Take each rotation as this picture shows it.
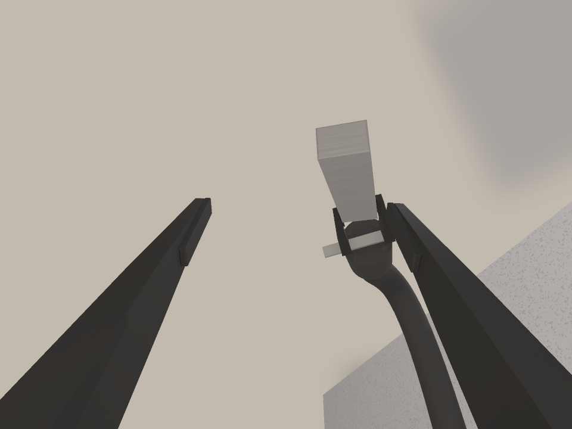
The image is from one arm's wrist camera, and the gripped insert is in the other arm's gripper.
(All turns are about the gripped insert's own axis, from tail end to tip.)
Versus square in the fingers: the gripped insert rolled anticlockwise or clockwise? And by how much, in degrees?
11° clockwise

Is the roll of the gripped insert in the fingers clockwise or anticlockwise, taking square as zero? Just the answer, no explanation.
Clockwise
